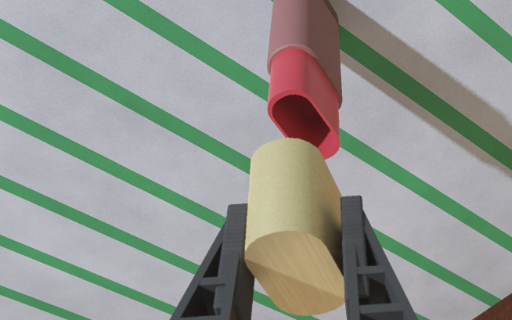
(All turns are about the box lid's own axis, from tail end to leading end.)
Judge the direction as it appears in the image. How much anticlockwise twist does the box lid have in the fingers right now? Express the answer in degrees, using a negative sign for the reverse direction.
+15
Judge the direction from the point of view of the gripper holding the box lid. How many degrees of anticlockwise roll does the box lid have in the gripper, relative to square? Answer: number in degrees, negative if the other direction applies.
+15
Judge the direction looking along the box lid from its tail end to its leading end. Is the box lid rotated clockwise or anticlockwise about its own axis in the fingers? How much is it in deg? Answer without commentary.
Anticlockwise, 15 deg
